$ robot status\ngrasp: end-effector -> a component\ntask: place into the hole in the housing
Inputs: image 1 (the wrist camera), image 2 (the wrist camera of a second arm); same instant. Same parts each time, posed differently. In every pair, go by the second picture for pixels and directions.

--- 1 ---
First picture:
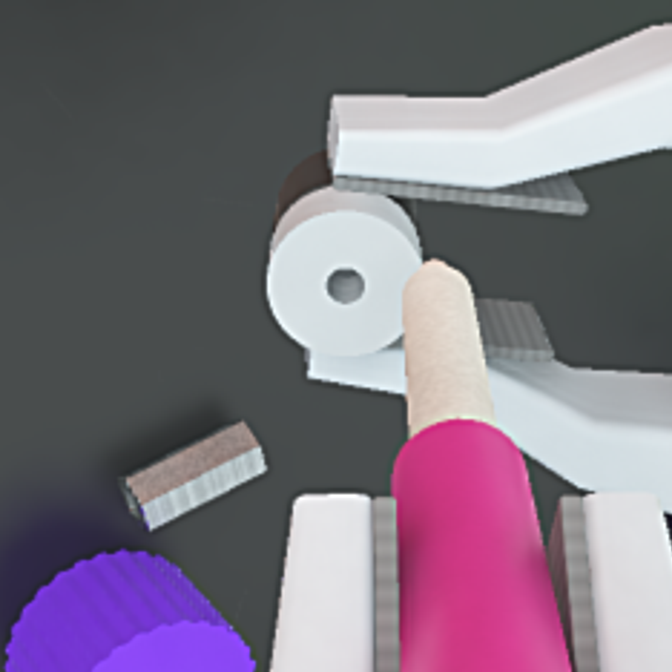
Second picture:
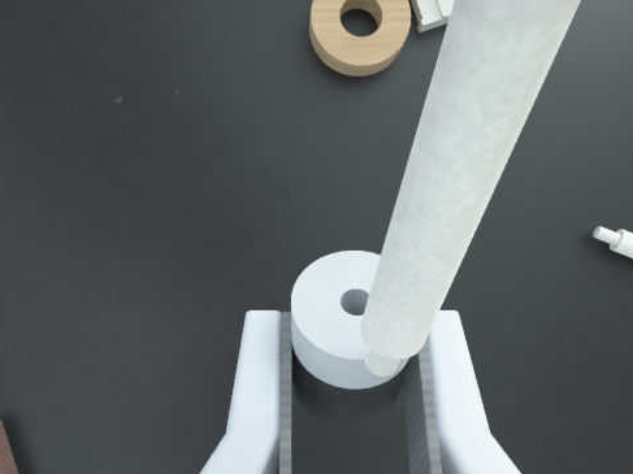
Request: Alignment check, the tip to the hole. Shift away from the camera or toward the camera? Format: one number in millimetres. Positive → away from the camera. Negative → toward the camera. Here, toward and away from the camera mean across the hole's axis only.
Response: 9.0

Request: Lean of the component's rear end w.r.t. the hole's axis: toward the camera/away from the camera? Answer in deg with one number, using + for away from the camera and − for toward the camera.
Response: 2

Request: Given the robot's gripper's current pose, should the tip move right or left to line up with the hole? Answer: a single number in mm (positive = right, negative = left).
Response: -4.5

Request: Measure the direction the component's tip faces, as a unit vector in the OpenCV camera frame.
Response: [-0.08, 0.57, 0.82]

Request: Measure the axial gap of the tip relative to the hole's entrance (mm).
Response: 0.5 mm

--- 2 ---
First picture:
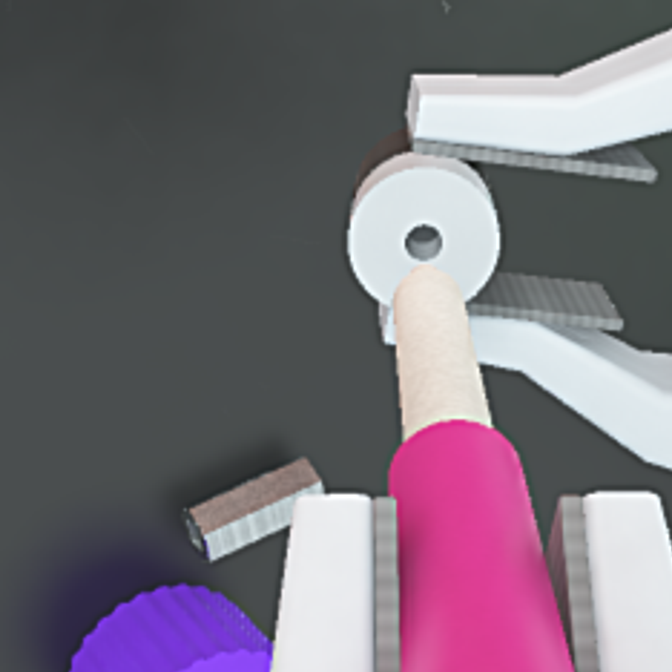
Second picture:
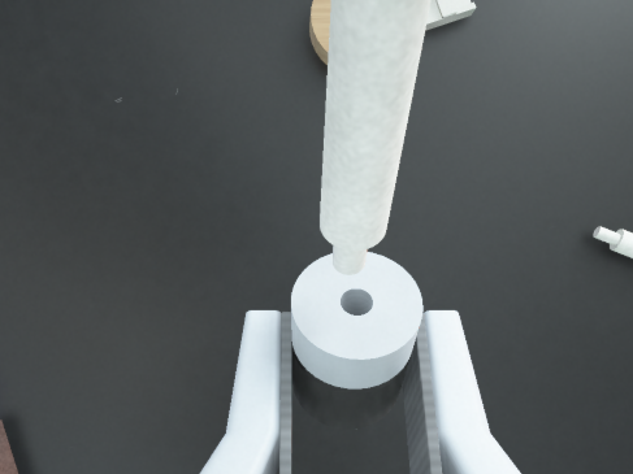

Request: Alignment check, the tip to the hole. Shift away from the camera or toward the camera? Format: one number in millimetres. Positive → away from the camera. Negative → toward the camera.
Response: 0.5

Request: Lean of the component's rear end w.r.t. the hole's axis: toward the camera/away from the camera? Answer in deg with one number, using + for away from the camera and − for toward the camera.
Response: -2

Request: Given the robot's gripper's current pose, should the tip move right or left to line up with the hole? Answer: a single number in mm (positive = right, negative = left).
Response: 1.7

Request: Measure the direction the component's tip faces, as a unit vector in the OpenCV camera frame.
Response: [0.00, 0.52, 0.85]

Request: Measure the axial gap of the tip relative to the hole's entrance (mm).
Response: 9.1 mm

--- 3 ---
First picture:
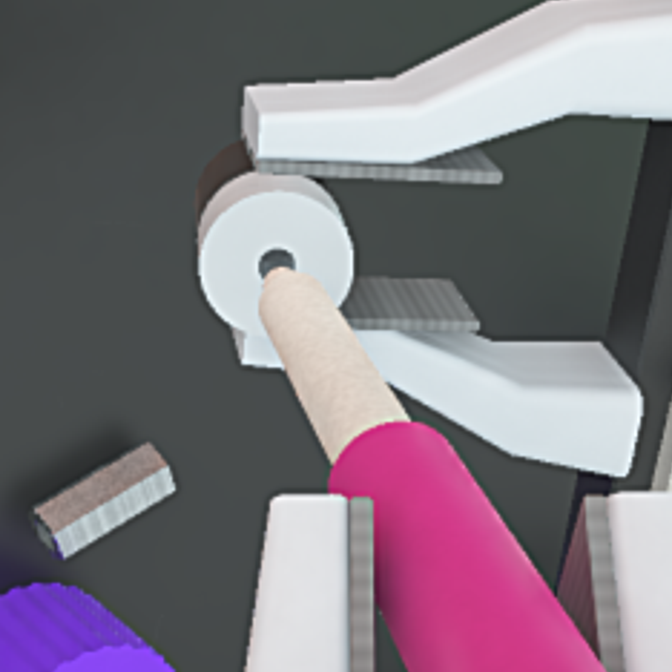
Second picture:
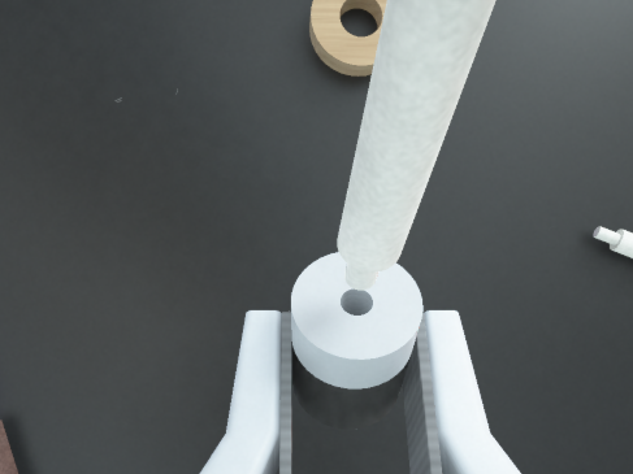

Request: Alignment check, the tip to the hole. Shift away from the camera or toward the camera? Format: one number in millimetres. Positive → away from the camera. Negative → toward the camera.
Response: 0.0

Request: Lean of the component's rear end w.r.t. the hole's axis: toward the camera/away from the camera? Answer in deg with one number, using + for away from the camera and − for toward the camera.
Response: -5

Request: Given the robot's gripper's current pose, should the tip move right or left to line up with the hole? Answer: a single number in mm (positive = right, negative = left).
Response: 0.0

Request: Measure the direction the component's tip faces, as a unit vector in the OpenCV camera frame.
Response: [-0.06, 0.47, 0.88]

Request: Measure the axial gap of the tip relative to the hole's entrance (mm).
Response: 5.6 mm
